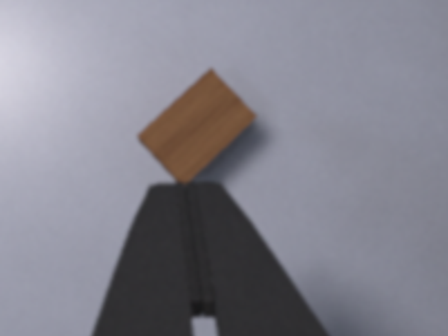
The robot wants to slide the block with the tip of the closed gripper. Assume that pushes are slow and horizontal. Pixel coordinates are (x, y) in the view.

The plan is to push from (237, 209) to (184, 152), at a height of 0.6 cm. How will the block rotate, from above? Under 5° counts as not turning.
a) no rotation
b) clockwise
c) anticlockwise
b
